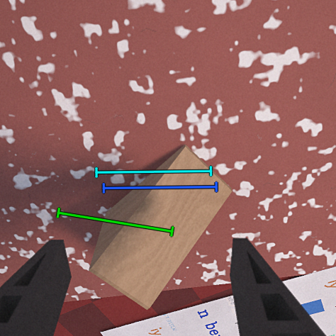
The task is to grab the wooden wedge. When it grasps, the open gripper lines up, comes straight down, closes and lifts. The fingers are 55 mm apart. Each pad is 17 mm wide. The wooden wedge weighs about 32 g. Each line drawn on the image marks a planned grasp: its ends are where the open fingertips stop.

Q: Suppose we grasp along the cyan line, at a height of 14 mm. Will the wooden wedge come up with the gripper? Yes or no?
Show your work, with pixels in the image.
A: Open fingertips: (96, 172) and (210, 171)
Way in: clear.
The fingers overlap it by 5 mm from their tips.
They meet a corner or a slope.
That's too steep for friction to hold.
Answer: No
